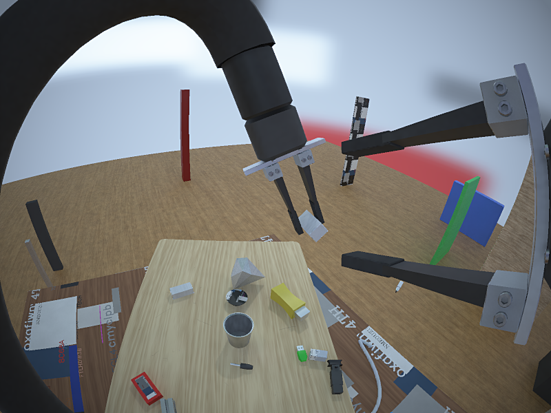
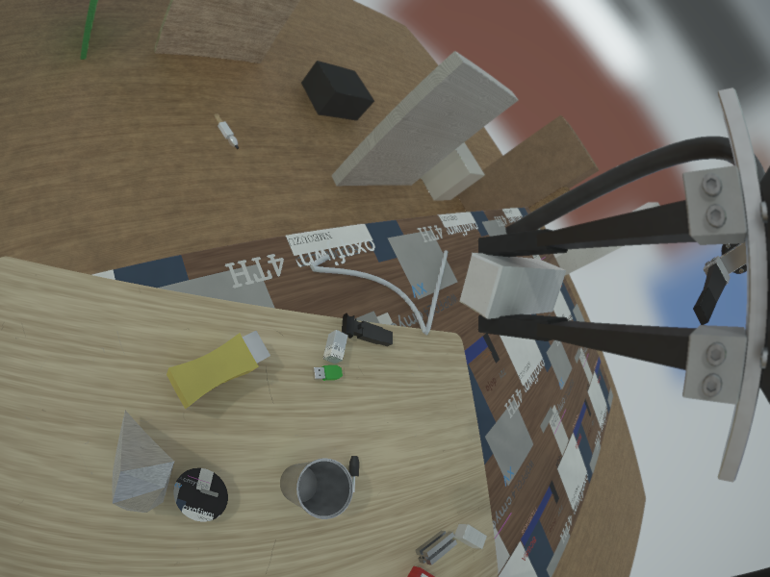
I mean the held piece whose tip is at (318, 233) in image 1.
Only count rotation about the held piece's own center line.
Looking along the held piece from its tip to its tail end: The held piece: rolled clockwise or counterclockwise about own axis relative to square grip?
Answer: counterclockwise

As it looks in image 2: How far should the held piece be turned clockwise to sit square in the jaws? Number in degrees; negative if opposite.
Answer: -21

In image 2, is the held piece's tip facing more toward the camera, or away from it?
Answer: away

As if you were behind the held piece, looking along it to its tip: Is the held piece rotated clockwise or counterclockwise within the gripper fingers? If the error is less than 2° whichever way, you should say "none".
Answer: clockwise

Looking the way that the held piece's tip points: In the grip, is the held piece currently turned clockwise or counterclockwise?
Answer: clockwise
